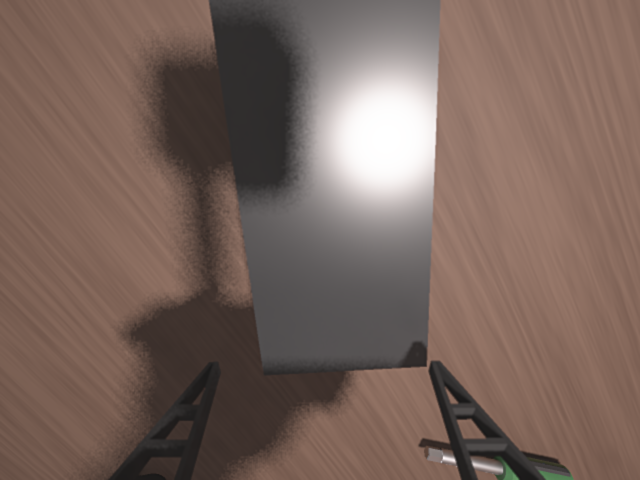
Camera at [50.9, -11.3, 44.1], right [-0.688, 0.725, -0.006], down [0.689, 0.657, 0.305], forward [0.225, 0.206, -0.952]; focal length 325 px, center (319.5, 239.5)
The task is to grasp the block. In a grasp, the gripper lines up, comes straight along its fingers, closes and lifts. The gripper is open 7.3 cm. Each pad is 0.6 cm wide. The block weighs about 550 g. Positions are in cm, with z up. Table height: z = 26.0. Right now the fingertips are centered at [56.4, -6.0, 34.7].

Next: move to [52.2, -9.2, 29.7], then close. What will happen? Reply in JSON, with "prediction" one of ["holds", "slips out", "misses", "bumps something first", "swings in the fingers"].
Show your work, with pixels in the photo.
Open fingertips: [253, 194] and [418, 192]
Their height above the table: 3.7 cm
Way in: clear.
The fingers overlap it by 3.9 cm from their tips.
Width at the pads: 6.5 cm
Once gripped, the pads press on it head-on.
Weight: about 550 g
Center of mass: [332, 193]
The pads can hold that.
Answer: {"prediction": "holds"}

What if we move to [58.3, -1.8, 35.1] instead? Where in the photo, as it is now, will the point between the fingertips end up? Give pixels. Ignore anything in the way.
[369, 468]

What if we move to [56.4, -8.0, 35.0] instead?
[278, 338]
